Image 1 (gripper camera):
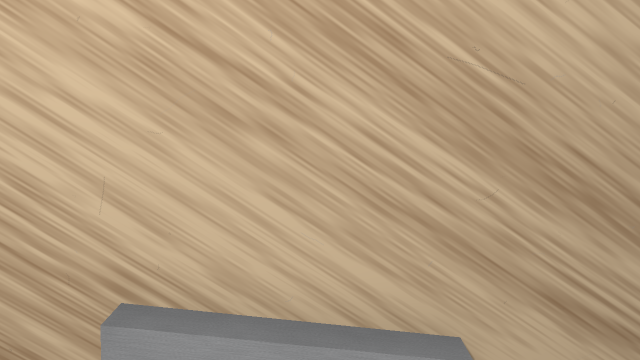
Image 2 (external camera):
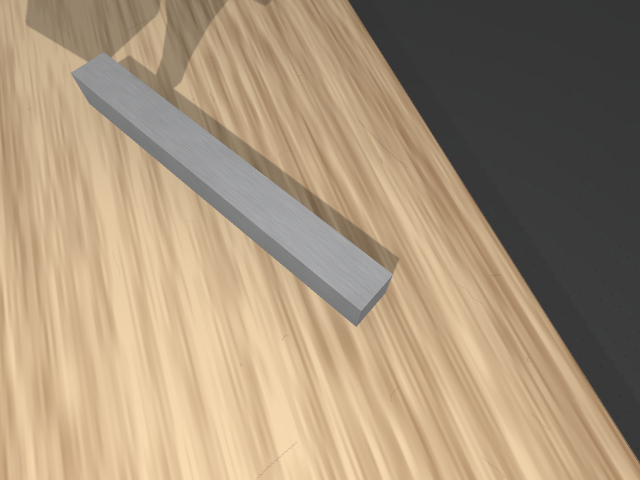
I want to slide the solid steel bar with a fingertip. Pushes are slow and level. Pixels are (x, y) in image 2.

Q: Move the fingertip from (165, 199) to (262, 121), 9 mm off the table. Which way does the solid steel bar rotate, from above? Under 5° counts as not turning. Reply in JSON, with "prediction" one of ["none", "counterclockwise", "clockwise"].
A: {"prediction": "clockwise"}
